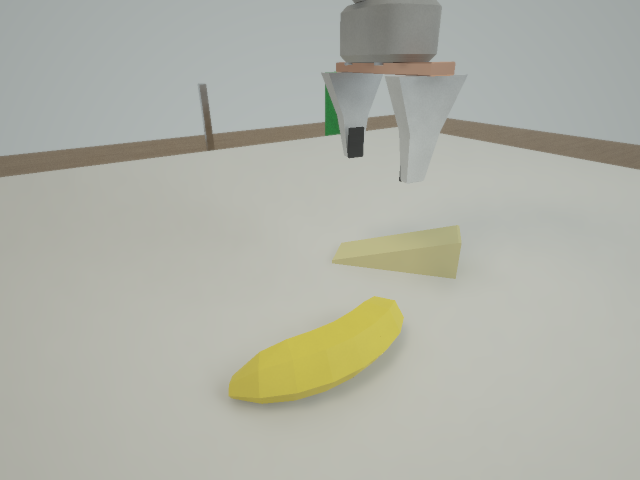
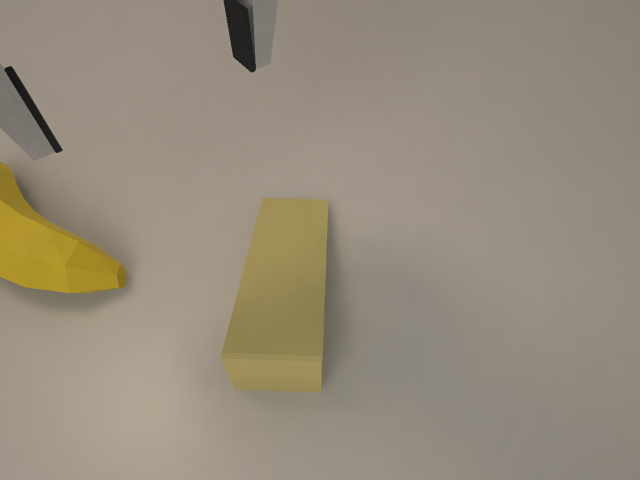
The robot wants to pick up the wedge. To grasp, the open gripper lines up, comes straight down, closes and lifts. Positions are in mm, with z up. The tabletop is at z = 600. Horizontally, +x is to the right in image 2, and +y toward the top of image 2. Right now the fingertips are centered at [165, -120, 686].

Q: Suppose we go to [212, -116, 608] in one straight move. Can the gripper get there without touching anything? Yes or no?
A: No
